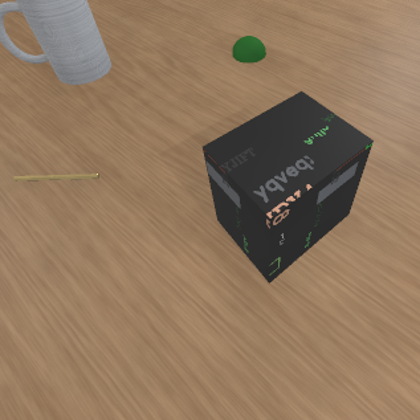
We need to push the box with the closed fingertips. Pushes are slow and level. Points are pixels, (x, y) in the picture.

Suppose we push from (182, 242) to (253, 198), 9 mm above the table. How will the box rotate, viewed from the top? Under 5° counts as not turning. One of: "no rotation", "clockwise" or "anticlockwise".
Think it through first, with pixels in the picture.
In the picture, it goes mostly right.
The center of mass is at (285, 185). Projected to the push's height, it's at (283, 212).
The push's line passes above the center of mass.
Pushing right, above the center of mass, turns it clockwise.
Answer: clockwise
